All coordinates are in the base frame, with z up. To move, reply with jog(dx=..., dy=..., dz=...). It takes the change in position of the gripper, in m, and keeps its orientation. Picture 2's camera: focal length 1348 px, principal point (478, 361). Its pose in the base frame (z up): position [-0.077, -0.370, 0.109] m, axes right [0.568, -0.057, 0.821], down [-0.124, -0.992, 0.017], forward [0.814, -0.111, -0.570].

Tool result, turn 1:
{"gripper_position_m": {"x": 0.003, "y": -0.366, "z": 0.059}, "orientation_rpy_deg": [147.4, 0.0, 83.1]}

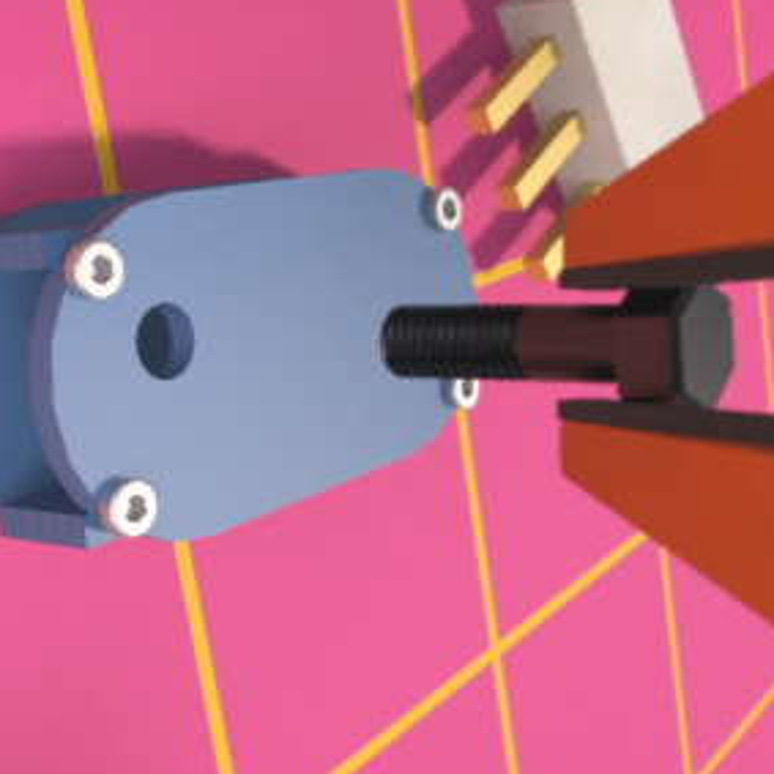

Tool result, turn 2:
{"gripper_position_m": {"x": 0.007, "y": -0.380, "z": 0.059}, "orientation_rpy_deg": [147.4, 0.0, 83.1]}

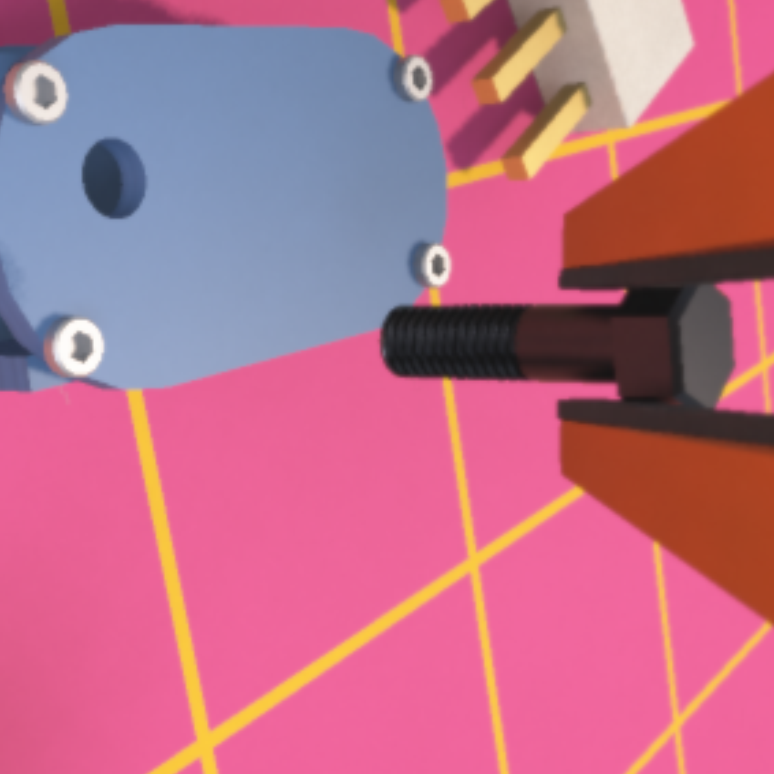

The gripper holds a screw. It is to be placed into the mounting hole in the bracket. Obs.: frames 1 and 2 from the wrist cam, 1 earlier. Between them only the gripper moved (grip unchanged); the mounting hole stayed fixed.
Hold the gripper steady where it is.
jog(dx=0.000, dy=0.000, dz=0.000)
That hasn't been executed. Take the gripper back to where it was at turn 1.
jog(dx=-0.004, dy=0.014, dz=0.000)
